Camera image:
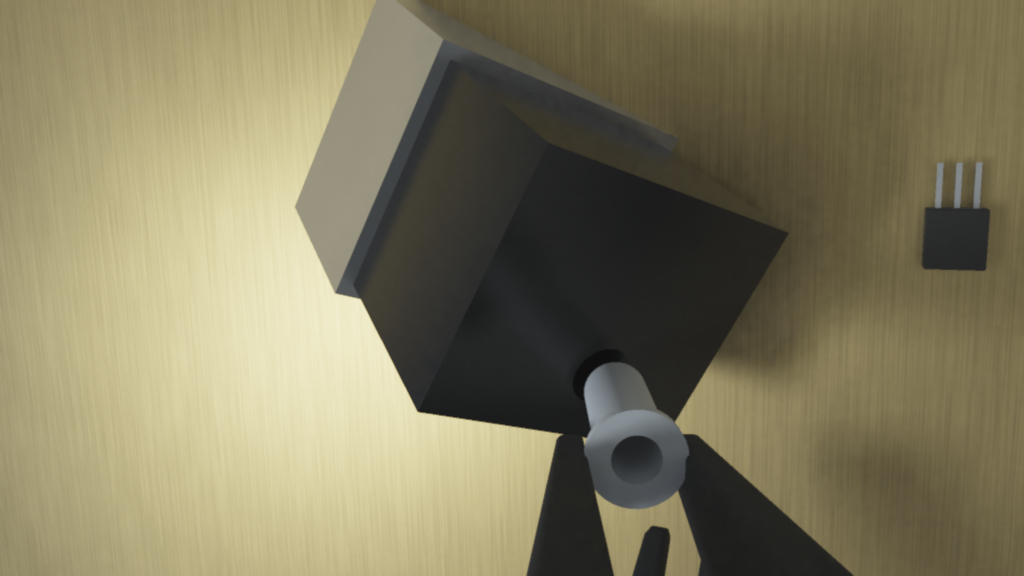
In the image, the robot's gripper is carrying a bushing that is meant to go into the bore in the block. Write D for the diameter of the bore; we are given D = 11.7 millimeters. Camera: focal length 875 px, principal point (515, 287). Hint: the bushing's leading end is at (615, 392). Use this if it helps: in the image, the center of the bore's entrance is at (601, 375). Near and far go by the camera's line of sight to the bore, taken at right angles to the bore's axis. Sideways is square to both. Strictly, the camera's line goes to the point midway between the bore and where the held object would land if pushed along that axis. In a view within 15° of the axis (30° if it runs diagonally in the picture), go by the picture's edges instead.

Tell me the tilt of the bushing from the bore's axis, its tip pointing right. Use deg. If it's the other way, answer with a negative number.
+7
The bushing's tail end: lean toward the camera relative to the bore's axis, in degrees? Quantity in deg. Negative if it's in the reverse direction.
+31
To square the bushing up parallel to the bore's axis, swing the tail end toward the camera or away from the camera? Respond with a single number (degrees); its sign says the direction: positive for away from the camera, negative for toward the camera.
+31
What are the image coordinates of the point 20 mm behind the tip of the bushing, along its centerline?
(627, 430)
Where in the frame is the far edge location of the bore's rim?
(615, 392)
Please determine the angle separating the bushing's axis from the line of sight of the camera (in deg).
18
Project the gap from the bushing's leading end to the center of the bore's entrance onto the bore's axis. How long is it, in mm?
5.3 mm
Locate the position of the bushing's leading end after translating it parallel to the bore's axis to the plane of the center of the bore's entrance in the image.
(601, 375)
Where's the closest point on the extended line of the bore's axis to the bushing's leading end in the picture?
(615, 392)
